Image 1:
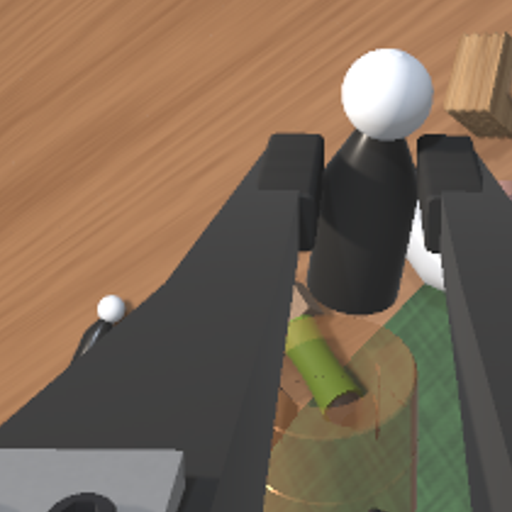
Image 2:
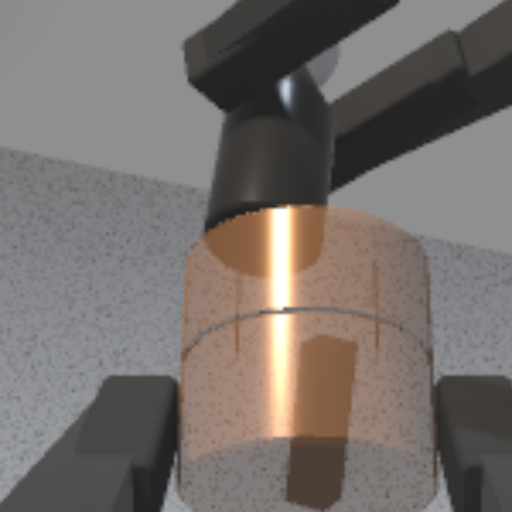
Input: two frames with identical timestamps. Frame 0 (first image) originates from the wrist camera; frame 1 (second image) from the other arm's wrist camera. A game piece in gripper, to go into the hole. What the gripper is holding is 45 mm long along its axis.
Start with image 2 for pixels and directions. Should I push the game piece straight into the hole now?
No. Swing the game piece's tail end 6° left and 8° towards the camera, pivoting on its leading end. Shift the game piece 6 mm right and 9 mm towards the camera. Then push it straight in.
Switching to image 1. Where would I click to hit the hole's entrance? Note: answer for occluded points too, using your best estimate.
[327, 371]
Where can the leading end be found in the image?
[352, 287]
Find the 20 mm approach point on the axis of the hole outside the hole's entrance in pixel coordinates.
[323, 272]
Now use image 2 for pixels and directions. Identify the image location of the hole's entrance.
[307, 269]
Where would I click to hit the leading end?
[262, 243]
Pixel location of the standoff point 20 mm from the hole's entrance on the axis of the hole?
[307, 136]
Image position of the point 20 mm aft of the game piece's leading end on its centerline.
[278, 133]
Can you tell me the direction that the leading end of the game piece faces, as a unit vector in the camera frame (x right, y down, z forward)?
[-0.10, 0.80, -0.59]
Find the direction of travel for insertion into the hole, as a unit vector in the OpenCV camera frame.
[0.00, 0.88, -0.48]
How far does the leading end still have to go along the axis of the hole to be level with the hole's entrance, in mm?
9 mm
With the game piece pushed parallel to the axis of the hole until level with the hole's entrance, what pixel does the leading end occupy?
[261, 305]
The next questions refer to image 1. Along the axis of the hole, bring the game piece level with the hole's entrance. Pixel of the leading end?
[353, 330]
